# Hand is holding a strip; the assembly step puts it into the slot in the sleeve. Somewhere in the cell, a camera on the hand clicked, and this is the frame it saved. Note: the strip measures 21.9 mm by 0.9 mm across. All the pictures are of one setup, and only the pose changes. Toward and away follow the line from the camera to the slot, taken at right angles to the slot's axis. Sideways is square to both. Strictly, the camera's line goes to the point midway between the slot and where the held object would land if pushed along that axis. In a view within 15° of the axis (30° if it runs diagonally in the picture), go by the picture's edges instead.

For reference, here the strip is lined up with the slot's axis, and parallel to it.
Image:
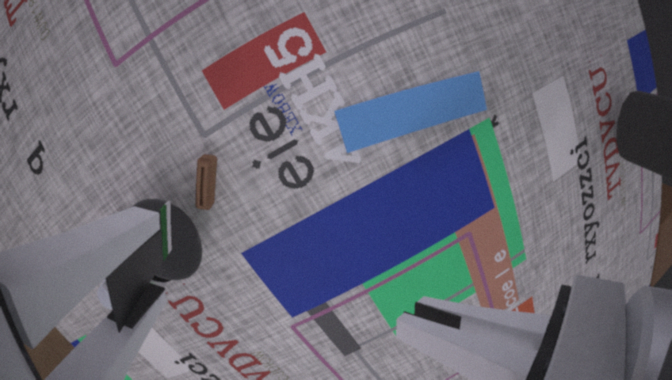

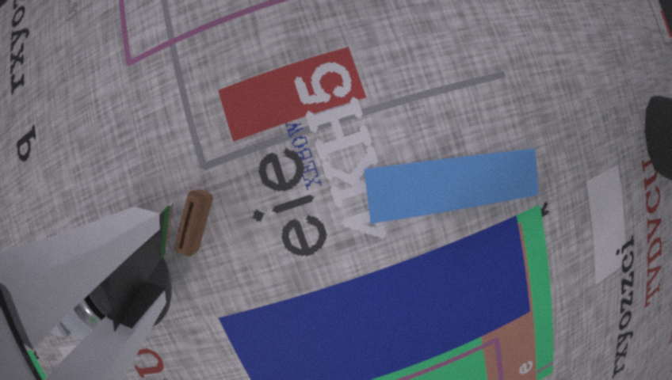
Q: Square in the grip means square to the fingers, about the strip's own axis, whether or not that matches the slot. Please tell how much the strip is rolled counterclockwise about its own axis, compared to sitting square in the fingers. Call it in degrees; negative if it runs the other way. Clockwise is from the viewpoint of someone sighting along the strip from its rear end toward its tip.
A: -8

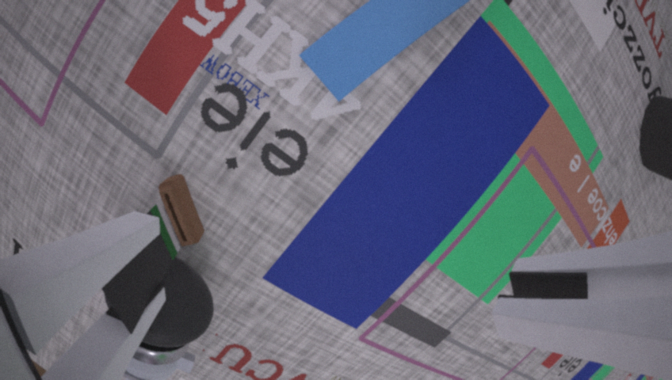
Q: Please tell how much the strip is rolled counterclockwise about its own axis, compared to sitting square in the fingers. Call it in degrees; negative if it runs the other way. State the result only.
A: 23

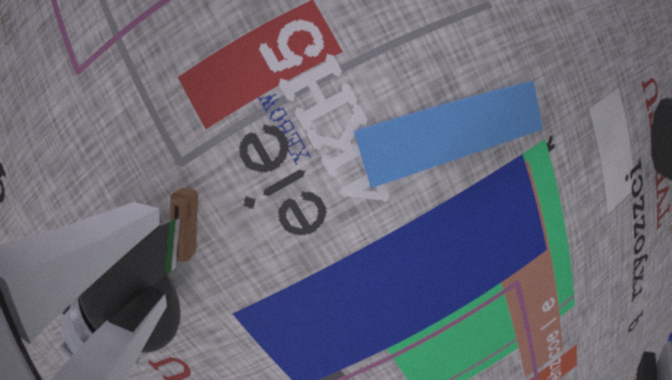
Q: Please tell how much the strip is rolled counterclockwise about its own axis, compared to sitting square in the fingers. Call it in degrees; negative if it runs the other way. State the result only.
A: -2
